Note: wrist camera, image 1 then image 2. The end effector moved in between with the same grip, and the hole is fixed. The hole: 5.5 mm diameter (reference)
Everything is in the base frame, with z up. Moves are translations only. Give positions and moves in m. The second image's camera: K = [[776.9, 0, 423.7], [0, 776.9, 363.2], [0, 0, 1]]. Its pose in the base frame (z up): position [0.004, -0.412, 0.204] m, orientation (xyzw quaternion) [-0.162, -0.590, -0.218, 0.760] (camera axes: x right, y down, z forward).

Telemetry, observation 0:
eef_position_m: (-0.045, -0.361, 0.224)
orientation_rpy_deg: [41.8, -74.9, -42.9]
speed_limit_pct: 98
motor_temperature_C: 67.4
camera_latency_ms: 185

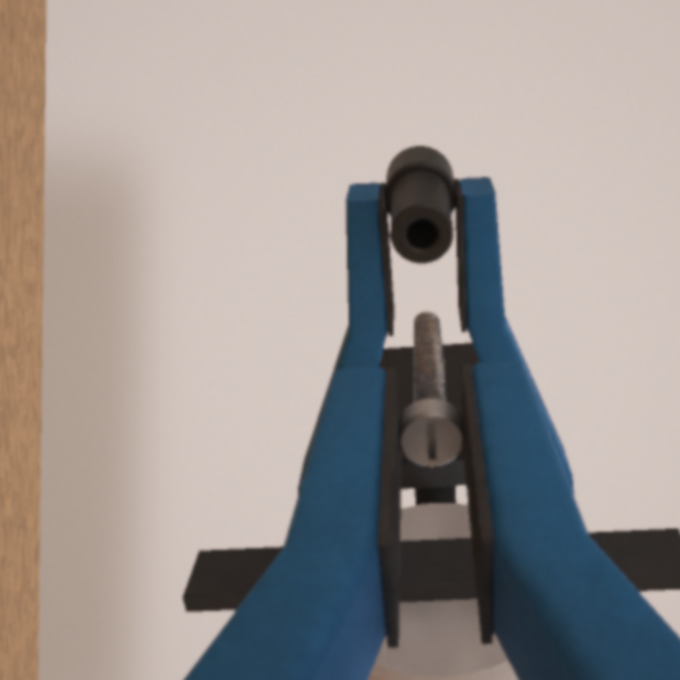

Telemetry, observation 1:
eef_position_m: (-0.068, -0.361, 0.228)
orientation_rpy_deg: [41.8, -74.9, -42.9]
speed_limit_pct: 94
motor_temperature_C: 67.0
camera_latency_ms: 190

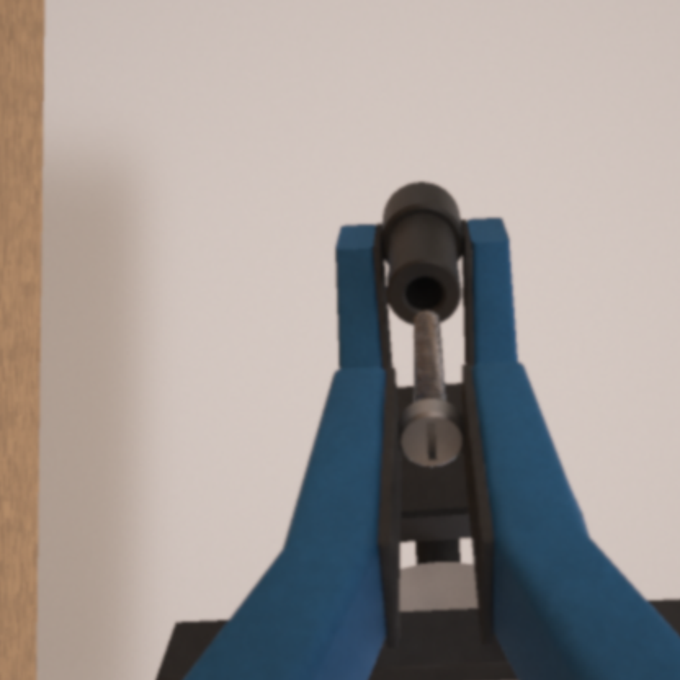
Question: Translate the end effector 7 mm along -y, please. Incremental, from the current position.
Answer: (0.000, -0.007, 0.000)
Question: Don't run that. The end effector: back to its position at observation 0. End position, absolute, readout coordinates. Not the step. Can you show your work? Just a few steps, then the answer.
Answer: Now at (-0.068, -0.361, 0.228)
Move by (0.023, 0.000, -0.004)
x: -0.068 + 0.023 = -0.045
y: -0.361 + 0.000 = -0.361
z: 0.228 - 0.004 = 0.224
So: (-0.045, -0.361, 0.224)
